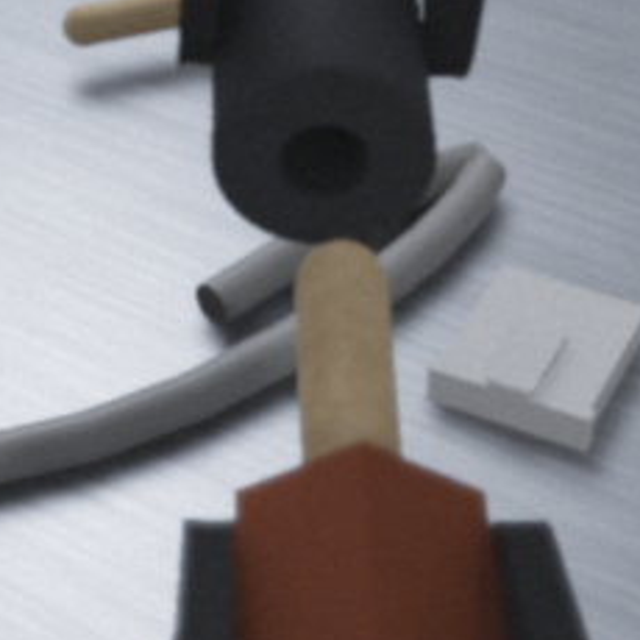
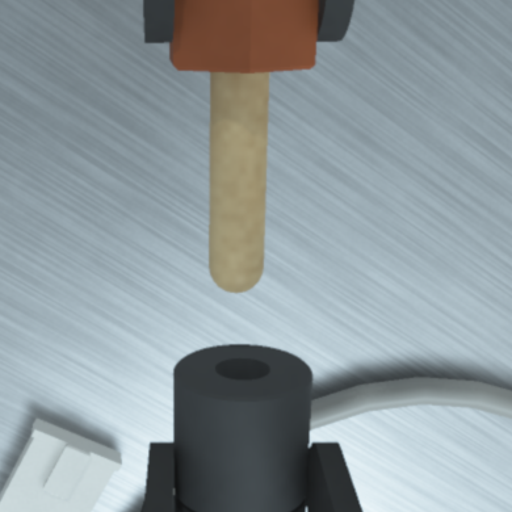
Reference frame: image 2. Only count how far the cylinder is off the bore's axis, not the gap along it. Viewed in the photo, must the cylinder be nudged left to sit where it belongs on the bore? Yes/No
No
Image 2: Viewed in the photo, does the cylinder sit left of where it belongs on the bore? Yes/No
Yes
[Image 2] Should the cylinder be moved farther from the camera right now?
No
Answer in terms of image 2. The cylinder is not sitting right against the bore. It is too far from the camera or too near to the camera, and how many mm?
Too far from the camera, by 1.2 mm.
